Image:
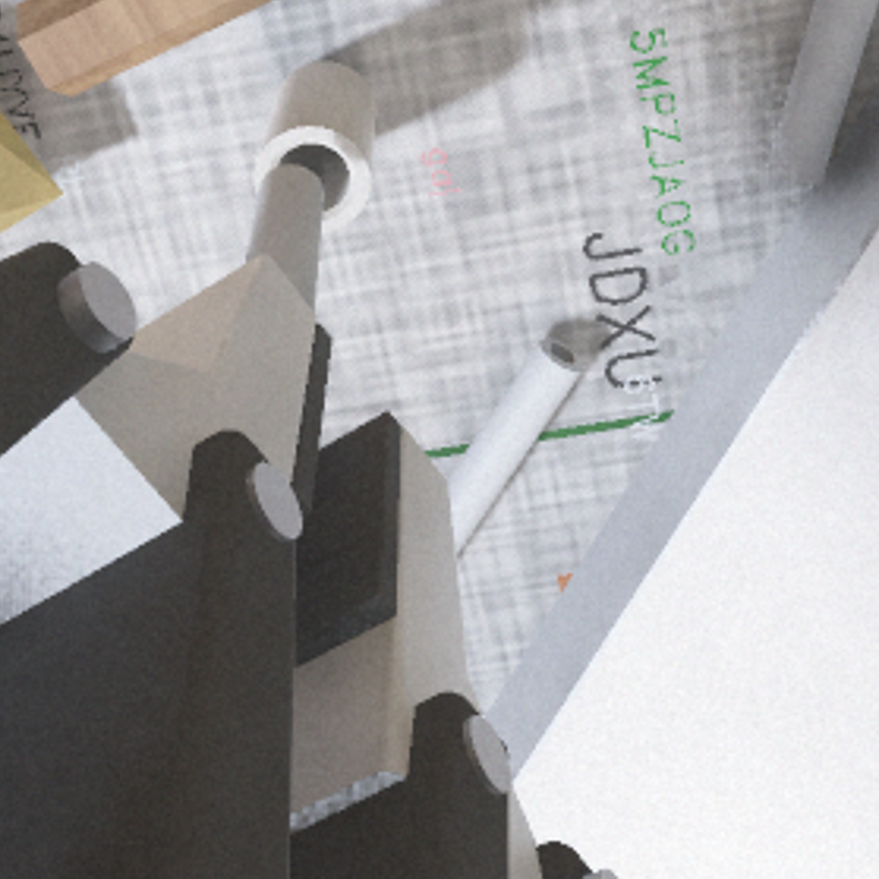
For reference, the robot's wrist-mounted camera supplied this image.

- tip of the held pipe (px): (291, 194)
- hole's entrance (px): (312, 181)
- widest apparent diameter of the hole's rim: 76 px
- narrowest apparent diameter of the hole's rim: 69 px
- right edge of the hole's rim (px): (349, 188)
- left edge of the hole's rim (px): (274, 173)
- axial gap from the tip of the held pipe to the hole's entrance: 0.0092 m
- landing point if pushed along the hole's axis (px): (298, 163)
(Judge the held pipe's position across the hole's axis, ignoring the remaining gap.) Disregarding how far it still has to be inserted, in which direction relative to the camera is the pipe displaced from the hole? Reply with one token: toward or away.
toward
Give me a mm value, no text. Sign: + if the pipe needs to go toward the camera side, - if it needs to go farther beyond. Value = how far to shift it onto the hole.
-1.9
